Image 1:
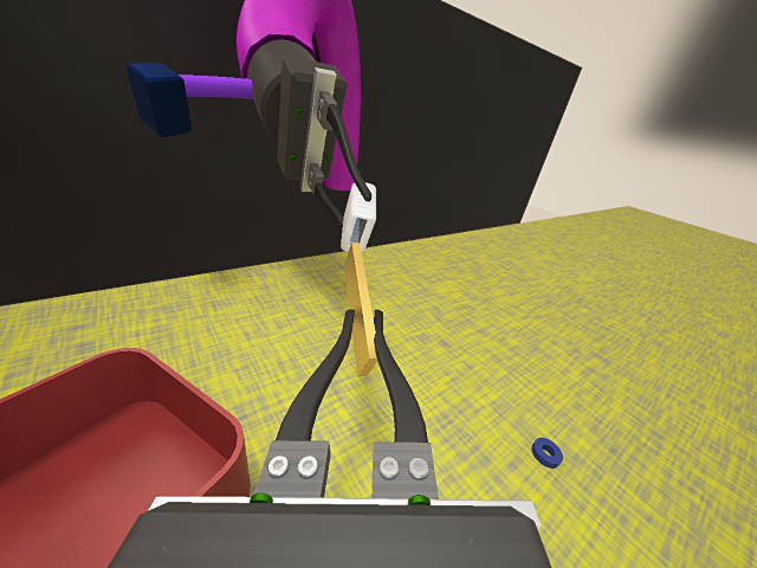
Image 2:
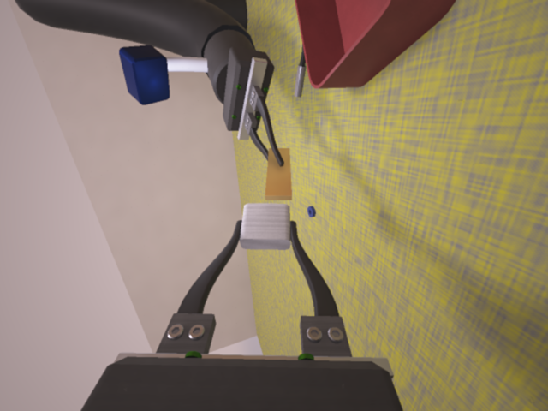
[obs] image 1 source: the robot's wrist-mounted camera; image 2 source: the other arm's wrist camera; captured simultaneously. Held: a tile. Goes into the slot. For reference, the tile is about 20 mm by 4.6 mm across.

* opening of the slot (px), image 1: [357, 233]
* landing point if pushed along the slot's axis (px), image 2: [278, 206]
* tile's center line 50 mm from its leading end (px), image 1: [362, 330]
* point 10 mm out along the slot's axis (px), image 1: [356, 245]
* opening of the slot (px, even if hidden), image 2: [264, 207]
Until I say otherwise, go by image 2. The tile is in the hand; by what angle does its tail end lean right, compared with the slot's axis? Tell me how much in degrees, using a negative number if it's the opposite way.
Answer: 0
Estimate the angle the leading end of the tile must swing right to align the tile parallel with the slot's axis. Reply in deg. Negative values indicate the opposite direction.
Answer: 0
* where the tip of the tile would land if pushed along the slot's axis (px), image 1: [352, 245]
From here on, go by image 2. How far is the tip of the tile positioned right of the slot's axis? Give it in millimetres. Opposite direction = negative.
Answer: 9.7
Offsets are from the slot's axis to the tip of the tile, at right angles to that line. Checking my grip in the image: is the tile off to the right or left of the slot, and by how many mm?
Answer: Right, 9.7 mm
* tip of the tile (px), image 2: [278, 198]
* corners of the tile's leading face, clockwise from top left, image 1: [351, 241], [359, 242], [351, 266], [343, 265]
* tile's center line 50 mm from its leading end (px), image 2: [279, 161]
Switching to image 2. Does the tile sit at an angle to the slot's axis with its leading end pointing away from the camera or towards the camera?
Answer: towards
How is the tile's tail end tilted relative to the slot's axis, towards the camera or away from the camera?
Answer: away
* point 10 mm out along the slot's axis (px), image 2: [265, 196]
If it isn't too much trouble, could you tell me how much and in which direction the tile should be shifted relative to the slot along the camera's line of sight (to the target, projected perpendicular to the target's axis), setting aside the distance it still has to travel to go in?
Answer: 1.3 mm away from the camera
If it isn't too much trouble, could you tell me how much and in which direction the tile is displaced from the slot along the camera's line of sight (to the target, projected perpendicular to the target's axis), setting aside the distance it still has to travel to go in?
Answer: 1.3 mm toward the camera
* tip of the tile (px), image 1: [351, 254]
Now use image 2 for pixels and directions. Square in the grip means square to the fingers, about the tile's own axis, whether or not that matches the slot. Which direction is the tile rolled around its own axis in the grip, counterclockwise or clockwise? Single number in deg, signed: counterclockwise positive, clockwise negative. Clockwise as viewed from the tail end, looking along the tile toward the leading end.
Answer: -18
